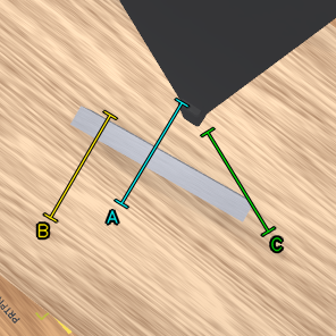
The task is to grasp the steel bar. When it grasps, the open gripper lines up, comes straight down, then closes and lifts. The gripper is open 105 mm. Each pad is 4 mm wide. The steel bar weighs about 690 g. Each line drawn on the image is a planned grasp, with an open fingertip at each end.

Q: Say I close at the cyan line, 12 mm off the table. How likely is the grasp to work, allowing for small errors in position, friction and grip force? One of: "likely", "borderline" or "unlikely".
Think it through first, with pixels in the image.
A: Open fingertips: (121, 203) and (182, 102)
Way in: clear.
The fingers overlap it by 17 mm from their tips.
Width at the pads: 17 mm
Once gripped, the pads press on it head-on.
Weight: about 690 g
Center of mass: (163, 163), 14 mm horizontally from the middle of where it's gripped
The pads can hold that.
Answer: likely
